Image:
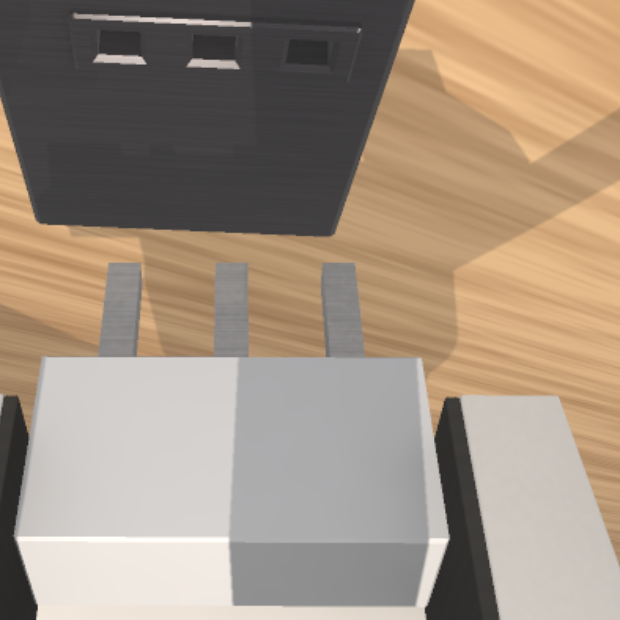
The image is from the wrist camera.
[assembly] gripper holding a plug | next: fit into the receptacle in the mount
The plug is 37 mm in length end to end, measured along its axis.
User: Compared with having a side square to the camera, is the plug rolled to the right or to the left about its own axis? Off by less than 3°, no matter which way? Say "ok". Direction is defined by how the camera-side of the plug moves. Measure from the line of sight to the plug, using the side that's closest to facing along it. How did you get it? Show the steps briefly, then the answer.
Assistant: Across its leading end, its midline runs from (109, 273) to (353, 273)
Square to the camera, that would run from (109, 273) to (353, 273)
So it's rolled about 0°
Final answer: ok
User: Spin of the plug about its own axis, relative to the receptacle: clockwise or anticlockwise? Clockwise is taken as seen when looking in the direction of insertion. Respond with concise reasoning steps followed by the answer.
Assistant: Across its leading end, its midline runs from (109, 273) to (353, 273)
Matched to the receptacle, that would run from (109, 268) to (352, 278)
So it's rolled about 3° anticlockwise
Final answer: Anticlockwise
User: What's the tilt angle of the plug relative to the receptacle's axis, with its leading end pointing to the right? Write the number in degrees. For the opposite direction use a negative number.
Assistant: -1
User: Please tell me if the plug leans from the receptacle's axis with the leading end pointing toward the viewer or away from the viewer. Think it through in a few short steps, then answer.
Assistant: If it were straight, the plug would be seen about 67° from end-on
It's seen about 48° from end-on
Its back end leans 67 - 48 = 19° toward the viewer, so its leading end points away from the viewer
Final answer: Away
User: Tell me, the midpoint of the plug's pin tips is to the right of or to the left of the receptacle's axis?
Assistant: Right
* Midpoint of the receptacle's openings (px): (214, 52)
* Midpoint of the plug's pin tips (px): (231, 273)
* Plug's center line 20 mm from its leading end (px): (231, 420)
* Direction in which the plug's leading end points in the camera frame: [0.01, -0.74, 0.67]
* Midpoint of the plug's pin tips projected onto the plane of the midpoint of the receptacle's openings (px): (237, 47)
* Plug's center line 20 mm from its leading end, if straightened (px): (226, 447)
